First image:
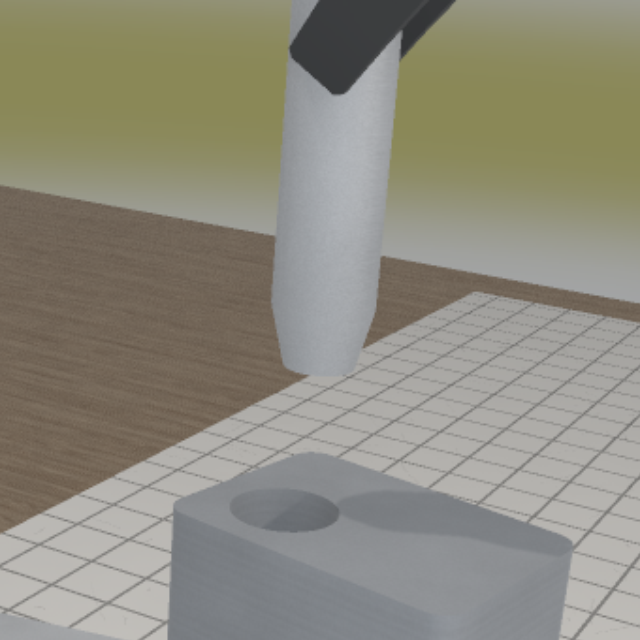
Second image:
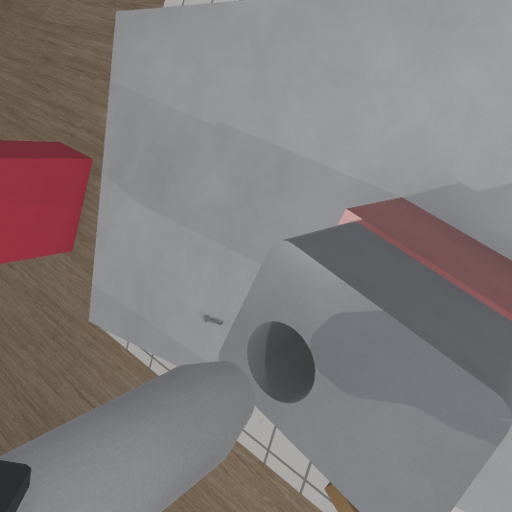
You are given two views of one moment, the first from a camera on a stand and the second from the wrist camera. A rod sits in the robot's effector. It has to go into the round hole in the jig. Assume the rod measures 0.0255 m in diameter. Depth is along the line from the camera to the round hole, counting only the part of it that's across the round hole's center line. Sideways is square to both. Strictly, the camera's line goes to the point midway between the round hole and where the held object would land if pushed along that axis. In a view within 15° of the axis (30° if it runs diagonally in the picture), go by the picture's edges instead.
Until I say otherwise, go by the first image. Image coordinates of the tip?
[318, 365]

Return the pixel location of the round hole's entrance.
[284, 509]

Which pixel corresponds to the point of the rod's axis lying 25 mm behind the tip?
[326, 266]

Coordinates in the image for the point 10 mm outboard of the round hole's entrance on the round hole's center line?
[287, 472]

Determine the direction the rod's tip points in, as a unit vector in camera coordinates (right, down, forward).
[-0.07, 0.93, 0.35]

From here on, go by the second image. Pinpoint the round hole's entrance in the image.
[279, 361]

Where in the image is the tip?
[229, 392]

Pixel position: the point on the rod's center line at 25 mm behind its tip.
[169, 431]

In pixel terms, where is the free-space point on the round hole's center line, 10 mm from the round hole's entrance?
[264, 371]

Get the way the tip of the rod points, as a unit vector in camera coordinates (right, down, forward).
[0.59, 0.03, 0.81]

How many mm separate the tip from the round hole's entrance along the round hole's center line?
37.5 mm

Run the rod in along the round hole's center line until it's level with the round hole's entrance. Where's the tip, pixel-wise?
[292, 351]

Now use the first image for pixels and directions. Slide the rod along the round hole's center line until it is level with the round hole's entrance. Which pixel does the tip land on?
[307, 505]

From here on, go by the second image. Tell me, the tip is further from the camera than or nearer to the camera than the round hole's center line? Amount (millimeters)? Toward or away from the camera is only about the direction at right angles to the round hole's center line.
7.0 mm nearer

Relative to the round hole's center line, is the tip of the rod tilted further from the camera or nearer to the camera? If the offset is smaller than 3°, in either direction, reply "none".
none

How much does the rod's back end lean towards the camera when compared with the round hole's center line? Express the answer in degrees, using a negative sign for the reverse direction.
0.0
